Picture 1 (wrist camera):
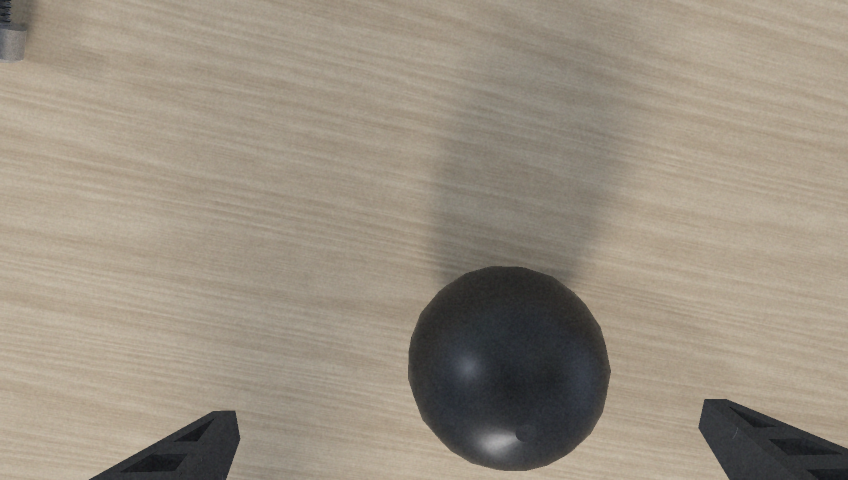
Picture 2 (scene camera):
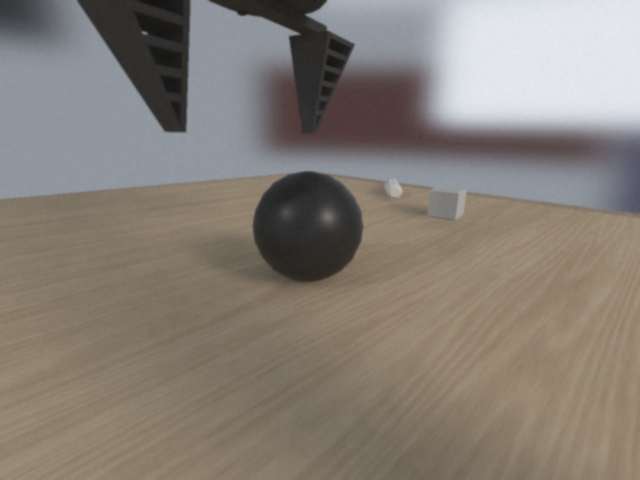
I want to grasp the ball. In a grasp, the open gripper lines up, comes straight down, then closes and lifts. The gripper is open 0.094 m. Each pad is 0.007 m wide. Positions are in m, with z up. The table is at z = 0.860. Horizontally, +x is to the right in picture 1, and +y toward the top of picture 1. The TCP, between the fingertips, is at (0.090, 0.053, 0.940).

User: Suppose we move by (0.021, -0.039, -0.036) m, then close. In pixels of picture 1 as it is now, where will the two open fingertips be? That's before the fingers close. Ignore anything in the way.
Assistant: (367, 445) and (681, 437)

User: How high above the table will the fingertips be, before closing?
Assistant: 0.043 m

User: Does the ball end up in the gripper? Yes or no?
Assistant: No

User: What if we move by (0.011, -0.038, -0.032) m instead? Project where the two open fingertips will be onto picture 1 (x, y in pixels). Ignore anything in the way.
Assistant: (331, 453) and (655, 445)

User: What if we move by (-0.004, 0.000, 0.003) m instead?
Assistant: (211, 437) and (691, 425)

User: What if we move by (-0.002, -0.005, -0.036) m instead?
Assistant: (276, 350) and (619, 342)

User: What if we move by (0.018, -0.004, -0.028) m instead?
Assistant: (347, 360) and (708, 351)

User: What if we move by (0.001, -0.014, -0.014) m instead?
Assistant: (270, 432) and (663, 423)

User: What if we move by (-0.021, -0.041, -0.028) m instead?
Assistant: (213, 476) and (545, 467)
